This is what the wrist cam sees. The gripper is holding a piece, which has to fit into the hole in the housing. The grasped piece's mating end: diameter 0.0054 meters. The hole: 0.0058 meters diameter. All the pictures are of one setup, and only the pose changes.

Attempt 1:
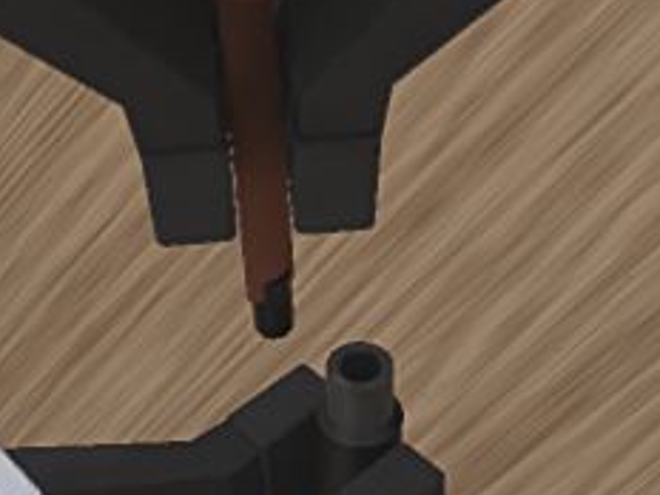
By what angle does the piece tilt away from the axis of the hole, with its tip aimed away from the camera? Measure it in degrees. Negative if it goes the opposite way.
5

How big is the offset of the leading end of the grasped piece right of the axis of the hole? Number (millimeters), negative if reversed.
-11.4

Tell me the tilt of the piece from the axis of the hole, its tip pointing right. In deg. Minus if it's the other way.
1

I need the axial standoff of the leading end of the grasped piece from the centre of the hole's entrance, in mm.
11.4 mm

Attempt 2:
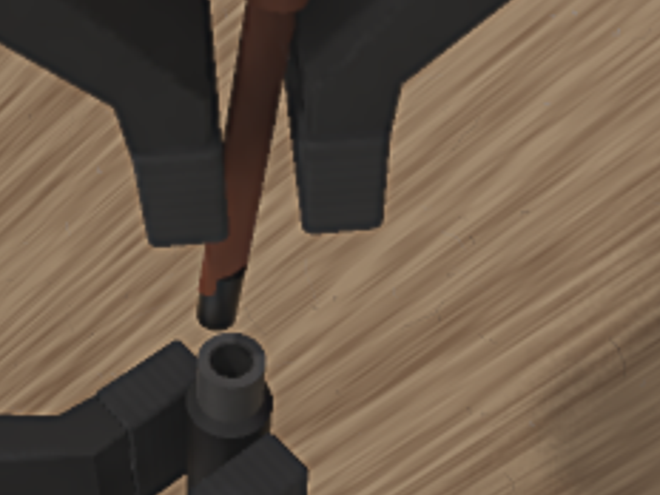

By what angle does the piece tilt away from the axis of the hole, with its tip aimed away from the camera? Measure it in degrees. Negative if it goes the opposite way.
0

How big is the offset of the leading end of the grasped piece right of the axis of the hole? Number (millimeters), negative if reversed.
-2.4

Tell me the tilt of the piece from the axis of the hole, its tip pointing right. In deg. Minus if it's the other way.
-5

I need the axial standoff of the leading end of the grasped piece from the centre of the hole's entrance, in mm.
8.9 mm

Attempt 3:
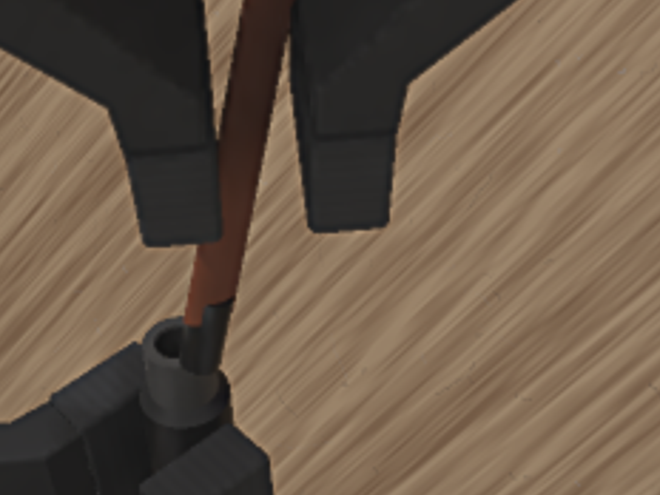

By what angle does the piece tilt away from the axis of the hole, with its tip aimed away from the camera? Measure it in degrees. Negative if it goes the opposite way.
-9

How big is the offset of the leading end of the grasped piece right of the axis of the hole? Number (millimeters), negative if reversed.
2.4

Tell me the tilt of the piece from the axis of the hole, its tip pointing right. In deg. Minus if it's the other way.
-15

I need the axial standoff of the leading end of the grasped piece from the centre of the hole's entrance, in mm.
1.9 mm

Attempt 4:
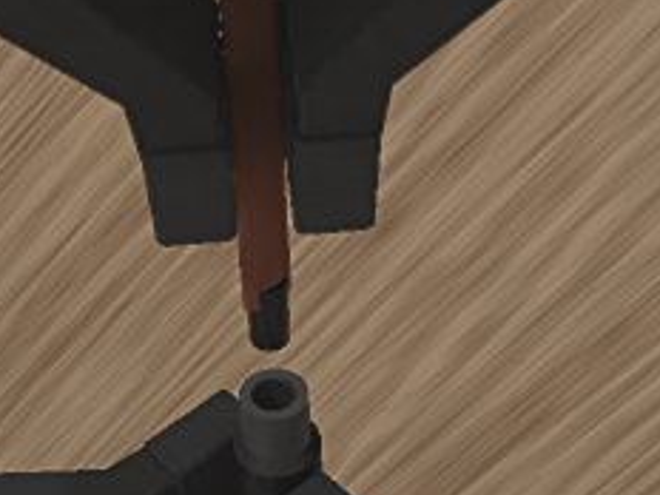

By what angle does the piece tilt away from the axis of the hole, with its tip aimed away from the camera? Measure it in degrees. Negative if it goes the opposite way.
0

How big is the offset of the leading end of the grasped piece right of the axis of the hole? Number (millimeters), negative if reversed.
0.0

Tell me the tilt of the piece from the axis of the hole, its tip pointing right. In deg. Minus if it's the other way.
0

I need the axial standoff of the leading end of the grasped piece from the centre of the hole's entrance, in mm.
10.6 mm

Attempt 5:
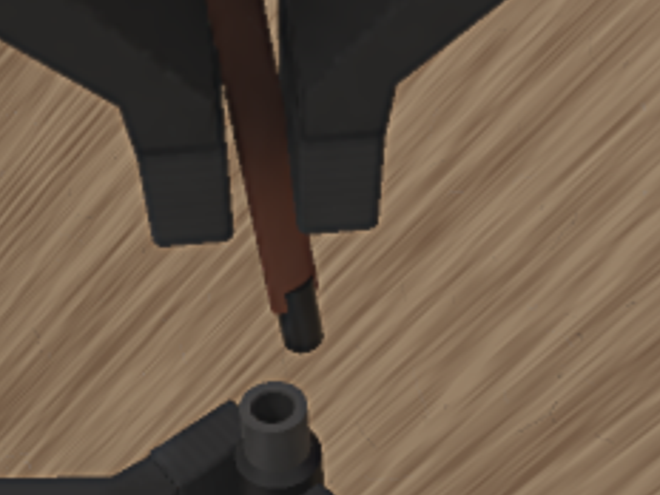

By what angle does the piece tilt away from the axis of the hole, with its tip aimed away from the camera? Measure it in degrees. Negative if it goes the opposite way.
-1

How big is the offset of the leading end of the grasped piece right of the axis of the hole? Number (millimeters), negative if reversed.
4.9

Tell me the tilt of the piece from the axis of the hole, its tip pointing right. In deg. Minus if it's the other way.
5

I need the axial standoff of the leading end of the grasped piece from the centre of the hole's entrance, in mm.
13.7 mm

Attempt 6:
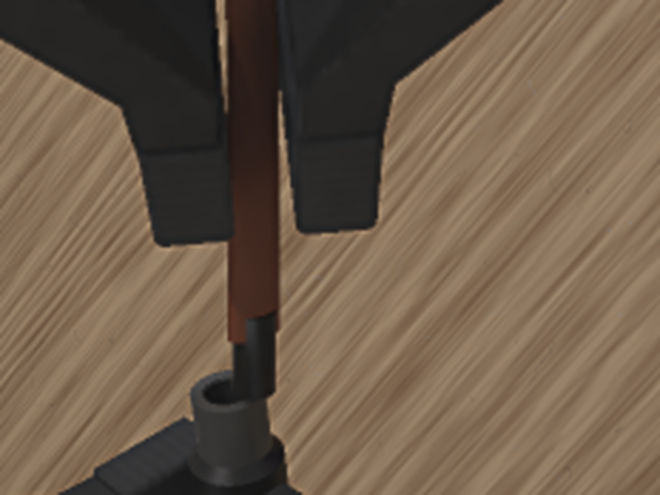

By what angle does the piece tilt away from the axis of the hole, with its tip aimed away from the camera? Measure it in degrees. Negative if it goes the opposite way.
-8

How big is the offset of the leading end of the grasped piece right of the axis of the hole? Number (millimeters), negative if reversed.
3.3

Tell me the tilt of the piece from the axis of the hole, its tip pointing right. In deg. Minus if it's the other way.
-6

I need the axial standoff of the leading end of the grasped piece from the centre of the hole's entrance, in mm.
1.5 mm

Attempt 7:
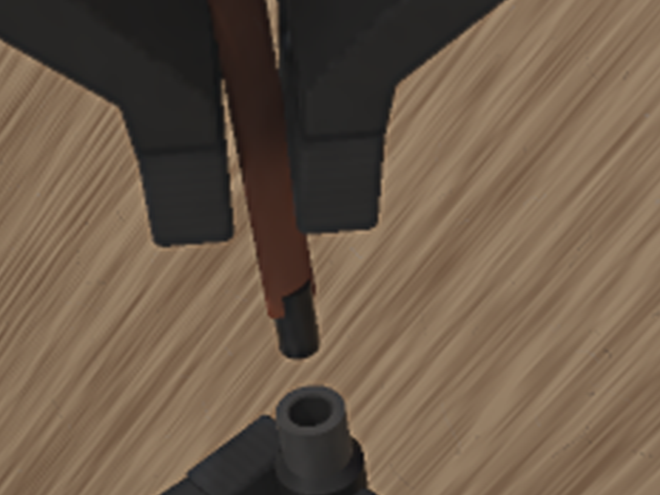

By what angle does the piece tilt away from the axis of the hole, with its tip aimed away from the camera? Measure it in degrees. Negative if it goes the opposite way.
0

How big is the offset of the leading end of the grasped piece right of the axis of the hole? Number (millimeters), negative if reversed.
0.2

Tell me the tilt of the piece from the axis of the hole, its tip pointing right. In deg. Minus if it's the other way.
0

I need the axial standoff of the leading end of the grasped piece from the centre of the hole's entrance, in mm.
11.5 mm
